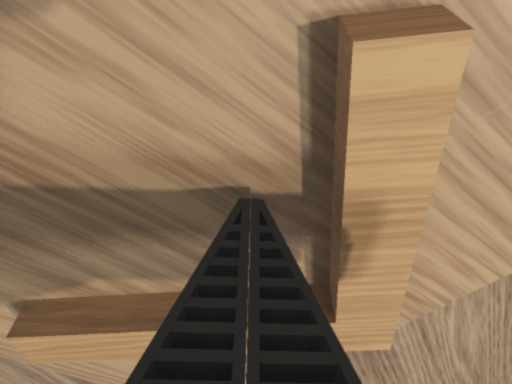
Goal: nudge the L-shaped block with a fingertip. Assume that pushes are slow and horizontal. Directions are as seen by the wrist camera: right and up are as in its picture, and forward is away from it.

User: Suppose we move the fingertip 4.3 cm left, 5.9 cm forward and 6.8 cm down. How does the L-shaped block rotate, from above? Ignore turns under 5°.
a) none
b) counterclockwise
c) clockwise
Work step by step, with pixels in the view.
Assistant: The push goes from [250, 213] to [163, 346].
In the view, it goes mostly down.
The center of mass is at [258, 284].
The push's line passes left of the center of mass.
Pushing down, left of the center of mass, turns it counterclockwise.
Answer: b
